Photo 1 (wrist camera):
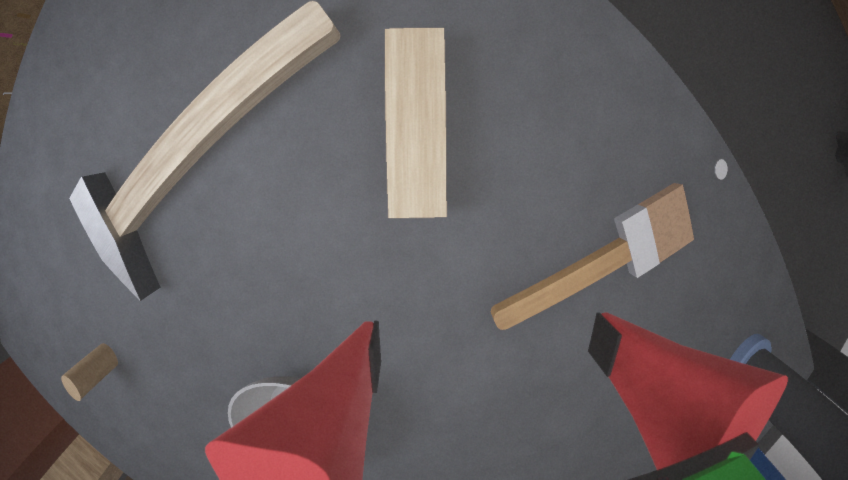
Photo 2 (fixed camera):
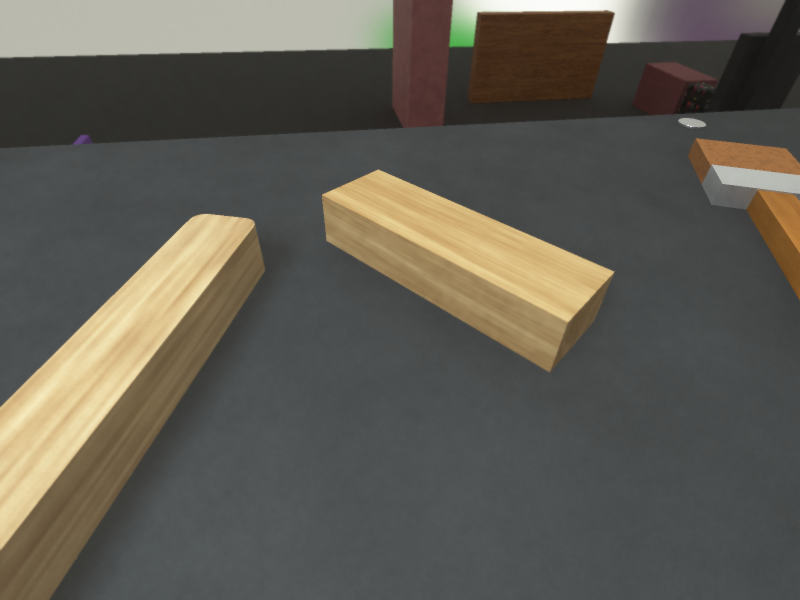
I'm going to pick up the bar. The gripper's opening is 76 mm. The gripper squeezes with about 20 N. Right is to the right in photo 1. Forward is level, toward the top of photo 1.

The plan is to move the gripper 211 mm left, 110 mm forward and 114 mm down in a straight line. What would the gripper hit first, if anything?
Nothing
